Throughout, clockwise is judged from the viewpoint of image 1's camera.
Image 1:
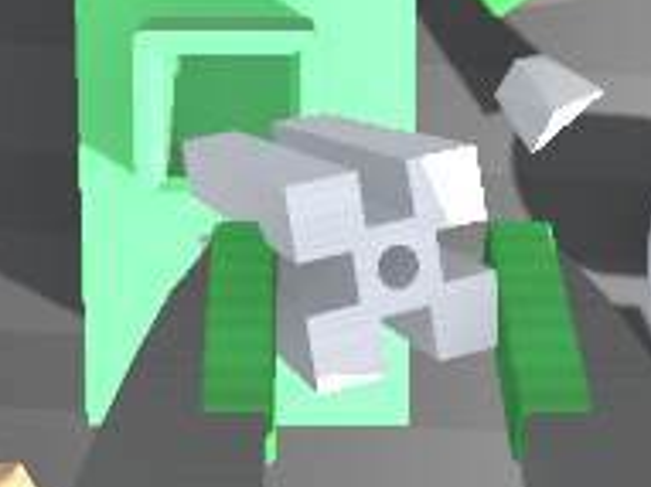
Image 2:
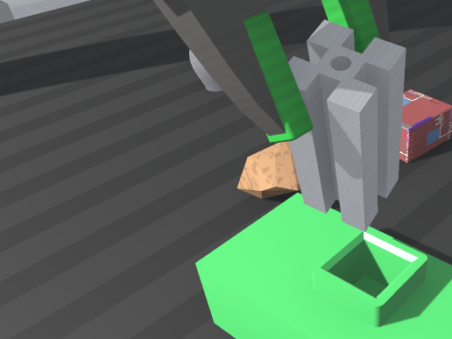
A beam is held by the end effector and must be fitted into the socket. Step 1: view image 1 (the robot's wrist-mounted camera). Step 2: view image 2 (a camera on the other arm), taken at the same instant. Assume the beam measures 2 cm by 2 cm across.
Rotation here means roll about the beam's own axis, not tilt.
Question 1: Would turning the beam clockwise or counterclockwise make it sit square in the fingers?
clockwise
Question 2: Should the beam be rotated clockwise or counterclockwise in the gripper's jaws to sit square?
clockwise
